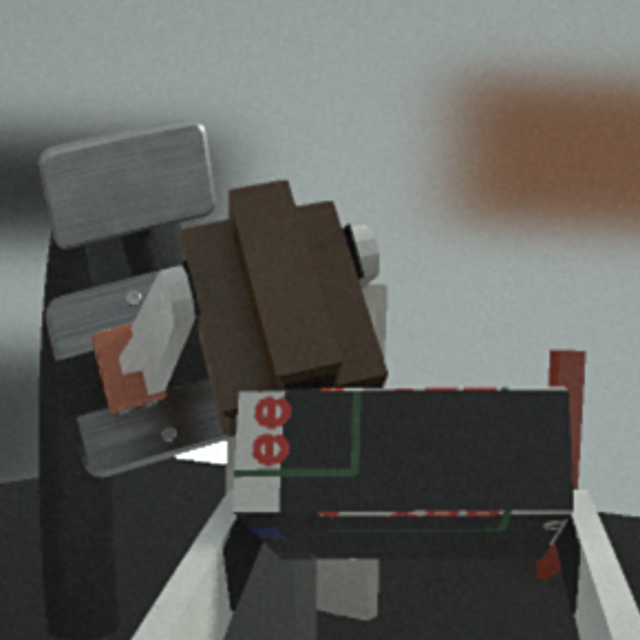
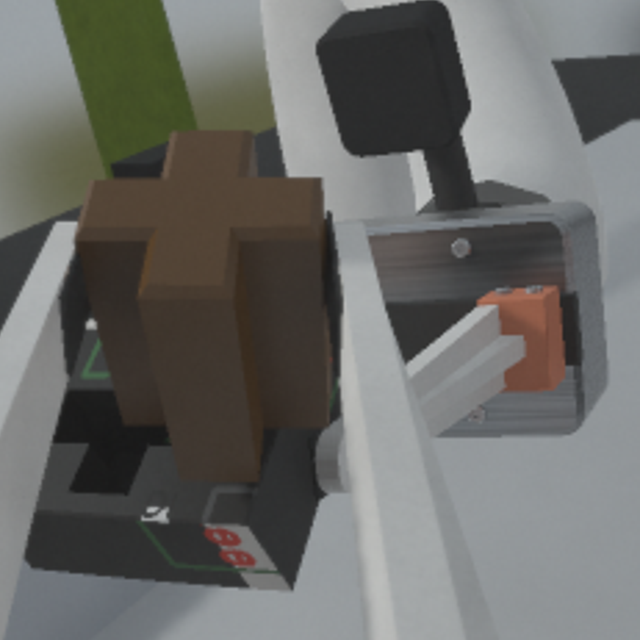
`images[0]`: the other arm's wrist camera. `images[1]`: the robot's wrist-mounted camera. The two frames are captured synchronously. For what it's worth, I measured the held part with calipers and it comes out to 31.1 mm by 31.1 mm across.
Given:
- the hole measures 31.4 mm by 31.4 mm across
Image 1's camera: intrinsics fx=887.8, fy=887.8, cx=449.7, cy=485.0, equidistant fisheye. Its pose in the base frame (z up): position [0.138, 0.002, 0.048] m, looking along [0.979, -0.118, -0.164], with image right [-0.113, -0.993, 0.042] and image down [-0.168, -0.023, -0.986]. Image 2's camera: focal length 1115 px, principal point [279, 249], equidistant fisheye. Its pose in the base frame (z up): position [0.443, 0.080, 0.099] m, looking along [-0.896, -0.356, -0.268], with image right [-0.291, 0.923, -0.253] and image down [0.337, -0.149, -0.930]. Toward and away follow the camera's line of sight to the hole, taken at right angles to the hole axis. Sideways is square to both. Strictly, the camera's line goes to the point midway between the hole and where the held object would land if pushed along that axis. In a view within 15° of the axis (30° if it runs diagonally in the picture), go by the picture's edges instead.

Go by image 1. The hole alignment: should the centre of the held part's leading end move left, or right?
Right
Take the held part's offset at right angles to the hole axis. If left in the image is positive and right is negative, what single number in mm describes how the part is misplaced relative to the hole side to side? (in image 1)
+20.7 mm
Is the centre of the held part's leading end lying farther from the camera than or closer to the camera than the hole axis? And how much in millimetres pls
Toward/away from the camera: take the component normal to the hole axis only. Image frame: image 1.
2.6 mm farther
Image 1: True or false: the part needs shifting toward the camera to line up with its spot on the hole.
True
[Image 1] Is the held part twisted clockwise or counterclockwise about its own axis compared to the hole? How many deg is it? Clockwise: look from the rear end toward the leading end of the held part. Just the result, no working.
12.0° counterclockwise
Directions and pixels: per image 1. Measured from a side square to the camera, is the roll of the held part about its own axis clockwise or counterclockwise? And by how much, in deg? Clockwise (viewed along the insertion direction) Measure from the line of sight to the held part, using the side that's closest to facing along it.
9.2° counterclockwise
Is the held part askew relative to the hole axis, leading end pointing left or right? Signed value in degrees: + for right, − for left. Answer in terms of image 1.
17.4
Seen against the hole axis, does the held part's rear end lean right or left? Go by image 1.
Left
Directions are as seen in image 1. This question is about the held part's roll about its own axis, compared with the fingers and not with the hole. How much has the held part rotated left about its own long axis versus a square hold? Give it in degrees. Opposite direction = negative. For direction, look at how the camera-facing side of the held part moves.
3.9
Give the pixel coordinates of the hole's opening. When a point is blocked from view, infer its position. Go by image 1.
[419, 432]
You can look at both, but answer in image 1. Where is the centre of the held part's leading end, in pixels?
[306, 410]
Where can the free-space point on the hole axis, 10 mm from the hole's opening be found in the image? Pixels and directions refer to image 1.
[419, 380]
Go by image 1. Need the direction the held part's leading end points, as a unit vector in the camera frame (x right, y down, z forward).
[0.31, 0.92, -0.23]
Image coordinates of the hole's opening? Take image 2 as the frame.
[130, 416]
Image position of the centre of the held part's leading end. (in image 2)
[229, 401]
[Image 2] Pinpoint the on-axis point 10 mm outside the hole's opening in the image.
[103, 377]
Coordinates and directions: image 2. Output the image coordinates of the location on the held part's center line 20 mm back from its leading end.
[215, 314]
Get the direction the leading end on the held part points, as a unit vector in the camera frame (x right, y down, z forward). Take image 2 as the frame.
[0.06, 0.71, 0.71]
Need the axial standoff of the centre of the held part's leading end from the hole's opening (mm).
4.6
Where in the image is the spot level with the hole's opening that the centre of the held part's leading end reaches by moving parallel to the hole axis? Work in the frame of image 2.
[240, 419]
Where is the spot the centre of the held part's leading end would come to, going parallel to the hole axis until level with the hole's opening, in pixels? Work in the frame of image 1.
[305, 434]
